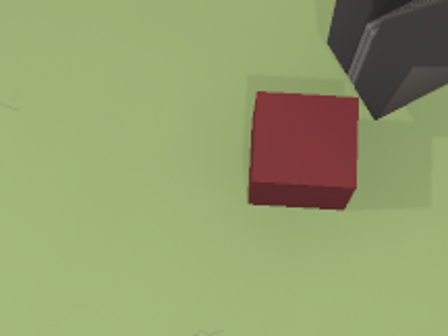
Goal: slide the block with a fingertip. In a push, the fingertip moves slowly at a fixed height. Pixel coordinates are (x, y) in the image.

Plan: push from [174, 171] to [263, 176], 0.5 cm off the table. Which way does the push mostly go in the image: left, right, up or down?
right

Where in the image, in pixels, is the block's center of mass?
[301, 152]

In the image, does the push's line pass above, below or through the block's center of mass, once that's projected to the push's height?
Below it

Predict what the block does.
It slides, and turns counterclockwise by about 30° (seen from above).
